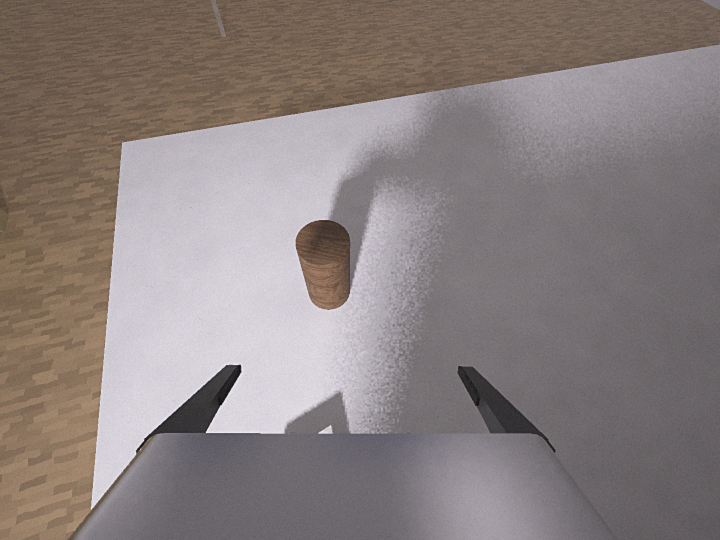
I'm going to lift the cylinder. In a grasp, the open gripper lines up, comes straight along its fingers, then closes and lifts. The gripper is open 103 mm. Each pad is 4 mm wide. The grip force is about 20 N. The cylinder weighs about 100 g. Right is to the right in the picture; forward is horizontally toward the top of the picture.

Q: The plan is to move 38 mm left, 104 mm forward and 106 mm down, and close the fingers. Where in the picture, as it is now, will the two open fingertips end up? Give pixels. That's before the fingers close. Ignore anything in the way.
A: [257, 278] and [366, 280]

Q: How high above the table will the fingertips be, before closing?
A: 57 mm

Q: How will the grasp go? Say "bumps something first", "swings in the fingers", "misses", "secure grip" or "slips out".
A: slips out

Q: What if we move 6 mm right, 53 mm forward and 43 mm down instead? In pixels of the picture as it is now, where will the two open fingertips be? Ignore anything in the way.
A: [284, 302] and [434, 303]

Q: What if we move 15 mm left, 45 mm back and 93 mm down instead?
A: [249, 467] and [403, 467]

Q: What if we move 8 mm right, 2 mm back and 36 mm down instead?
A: [274, 385] and [452, 386]

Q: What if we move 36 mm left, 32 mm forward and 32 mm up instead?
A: [148, 274] and [386, 278]

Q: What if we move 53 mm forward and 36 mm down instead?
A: [273, 297] and [428, 299]

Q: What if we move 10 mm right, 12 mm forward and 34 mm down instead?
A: [279, 360] and [453, 361]

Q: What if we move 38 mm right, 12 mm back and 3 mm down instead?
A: [321, 395] and [540, 396]

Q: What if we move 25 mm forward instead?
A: [250, 317] and [450, 320]
